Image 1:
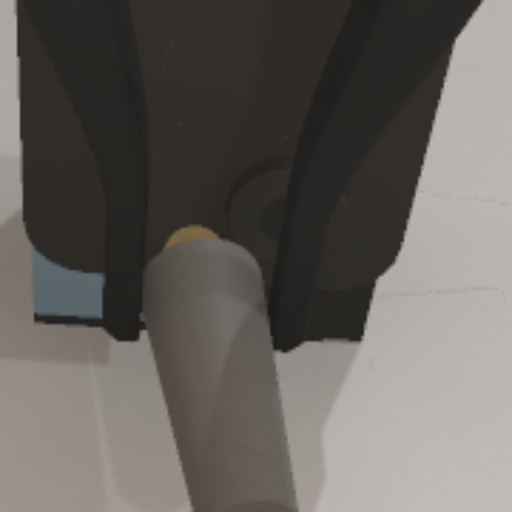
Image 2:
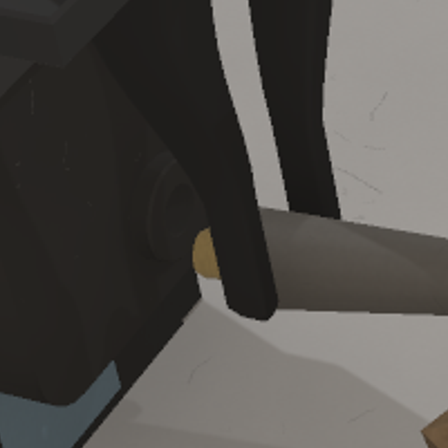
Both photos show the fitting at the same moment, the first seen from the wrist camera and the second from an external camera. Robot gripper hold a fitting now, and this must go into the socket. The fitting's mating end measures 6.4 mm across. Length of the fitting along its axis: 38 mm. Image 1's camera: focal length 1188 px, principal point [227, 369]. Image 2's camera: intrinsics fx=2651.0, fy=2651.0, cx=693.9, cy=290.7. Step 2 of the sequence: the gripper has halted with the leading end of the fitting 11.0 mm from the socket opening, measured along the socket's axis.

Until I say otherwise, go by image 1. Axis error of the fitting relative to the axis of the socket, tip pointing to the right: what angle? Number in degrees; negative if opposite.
-9
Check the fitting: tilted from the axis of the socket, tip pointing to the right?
No
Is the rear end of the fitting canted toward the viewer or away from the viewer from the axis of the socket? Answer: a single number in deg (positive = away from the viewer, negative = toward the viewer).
+1
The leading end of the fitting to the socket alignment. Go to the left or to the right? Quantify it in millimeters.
11 mm right
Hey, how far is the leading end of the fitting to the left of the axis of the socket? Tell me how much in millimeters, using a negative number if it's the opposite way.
+11
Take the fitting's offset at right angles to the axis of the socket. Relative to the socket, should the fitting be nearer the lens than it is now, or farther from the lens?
Farther
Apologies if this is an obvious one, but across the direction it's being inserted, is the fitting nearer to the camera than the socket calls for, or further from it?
nearer
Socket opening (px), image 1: [288, 221]
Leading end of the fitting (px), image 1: [192, 246]
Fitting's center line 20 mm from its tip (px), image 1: [219, 379]
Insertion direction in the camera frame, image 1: [0.00, -0.72, 0.70]
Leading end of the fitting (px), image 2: [202, 252]
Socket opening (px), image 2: [179, 209]
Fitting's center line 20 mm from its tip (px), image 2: [350, 267]
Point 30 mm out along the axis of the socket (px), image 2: [381, 252]
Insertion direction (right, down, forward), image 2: [-0.93, -0.19, 0.33]
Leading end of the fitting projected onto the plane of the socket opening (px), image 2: [127, 236]
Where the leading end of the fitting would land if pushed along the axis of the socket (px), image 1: [193, 184]
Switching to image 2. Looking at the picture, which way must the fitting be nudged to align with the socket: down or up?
Up
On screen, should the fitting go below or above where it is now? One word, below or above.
above
